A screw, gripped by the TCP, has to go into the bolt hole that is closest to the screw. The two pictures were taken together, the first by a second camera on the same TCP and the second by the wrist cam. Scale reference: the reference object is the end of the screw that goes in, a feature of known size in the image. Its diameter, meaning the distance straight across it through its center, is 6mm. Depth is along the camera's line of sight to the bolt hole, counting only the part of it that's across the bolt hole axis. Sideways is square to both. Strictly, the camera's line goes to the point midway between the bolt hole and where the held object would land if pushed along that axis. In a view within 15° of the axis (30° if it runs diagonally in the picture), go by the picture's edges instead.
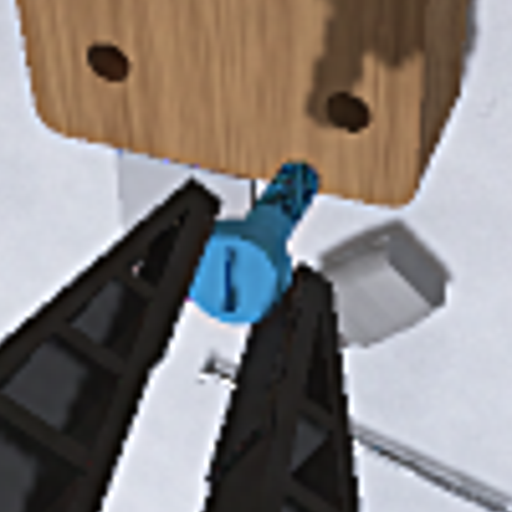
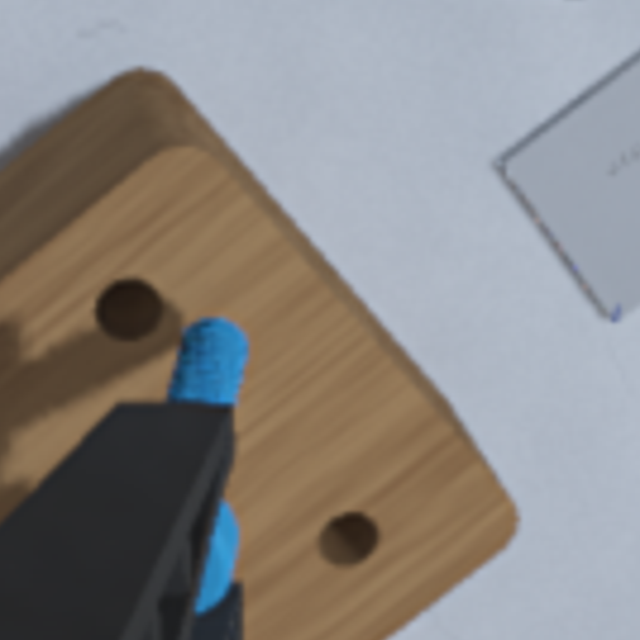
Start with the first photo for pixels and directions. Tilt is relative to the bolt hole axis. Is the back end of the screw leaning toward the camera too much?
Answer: Yes

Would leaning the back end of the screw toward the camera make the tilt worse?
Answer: Yes

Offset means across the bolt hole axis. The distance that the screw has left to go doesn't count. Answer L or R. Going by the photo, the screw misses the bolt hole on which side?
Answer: L

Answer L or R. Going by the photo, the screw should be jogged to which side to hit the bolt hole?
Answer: R

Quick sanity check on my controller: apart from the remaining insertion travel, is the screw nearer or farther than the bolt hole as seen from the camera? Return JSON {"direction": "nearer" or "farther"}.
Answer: {"direction": "farther"}

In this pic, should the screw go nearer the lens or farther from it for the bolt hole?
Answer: Nearer

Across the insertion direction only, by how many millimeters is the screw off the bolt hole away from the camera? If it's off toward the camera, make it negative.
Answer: +6.0 mm
